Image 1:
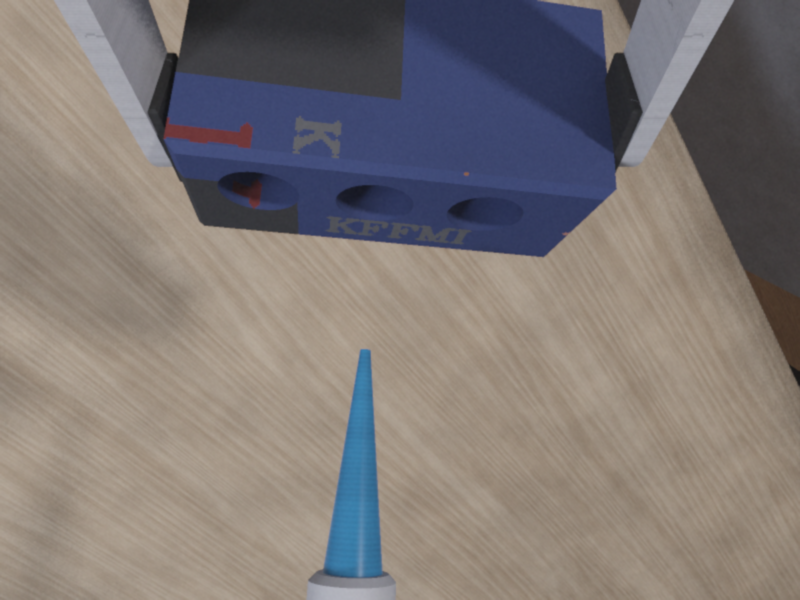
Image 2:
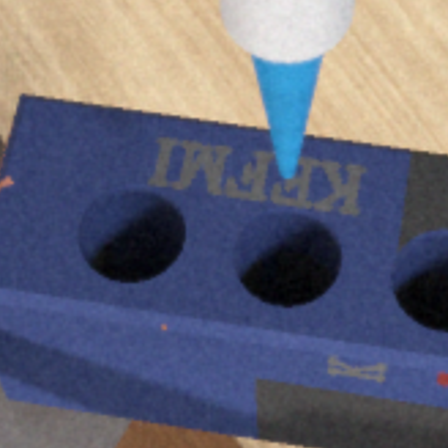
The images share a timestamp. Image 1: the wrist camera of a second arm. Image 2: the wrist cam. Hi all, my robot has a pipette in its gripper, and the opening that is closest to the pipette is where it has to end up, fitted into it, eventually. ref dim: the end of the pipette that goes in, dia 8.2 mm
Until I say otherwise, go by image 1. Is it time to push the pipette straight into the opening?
No. Move the pipette 2.0 mm farther from the camera. Then push it straight in.
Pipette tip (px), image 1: (365, 350)
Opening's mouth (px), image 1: (374, 203)
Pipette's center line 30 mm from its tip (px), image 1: (353, 563)
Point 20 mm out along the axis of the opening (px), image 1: (368, 317)
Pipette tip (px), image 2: (287, 171)
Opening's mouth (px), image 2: (287, 256)
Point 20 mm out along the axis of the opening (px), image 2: (287, 180)
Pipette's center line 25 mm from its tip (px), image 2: (287, 47)
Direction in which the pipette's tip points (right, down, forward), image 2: [0.01, 0.51, 0.86]
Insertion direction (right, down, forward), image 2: [0.01, 0.51, 0.86]
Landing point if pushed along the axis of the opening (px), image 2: (287, 271)
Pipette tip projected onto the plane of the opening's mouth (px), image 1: (373, 198)

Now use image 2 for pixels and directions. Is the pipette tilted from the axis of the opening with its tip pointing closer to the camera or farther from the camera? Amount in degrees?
0°
